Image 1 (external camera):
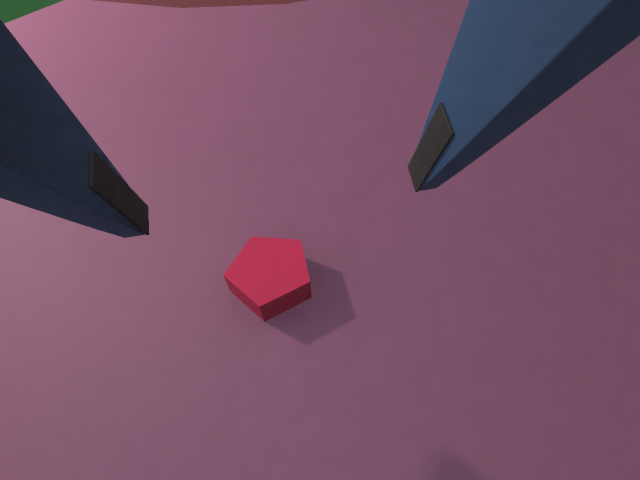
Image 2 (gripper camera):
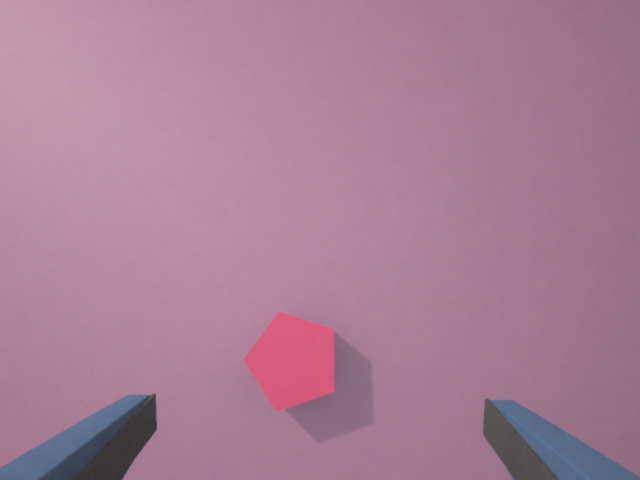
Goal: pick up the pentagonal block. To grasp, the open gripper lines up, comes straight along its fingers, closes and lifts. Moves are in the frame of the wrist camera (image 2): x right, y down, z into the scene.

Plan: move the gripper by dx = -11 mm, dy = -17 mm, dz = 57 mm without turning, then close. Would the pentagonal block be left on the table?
Yes
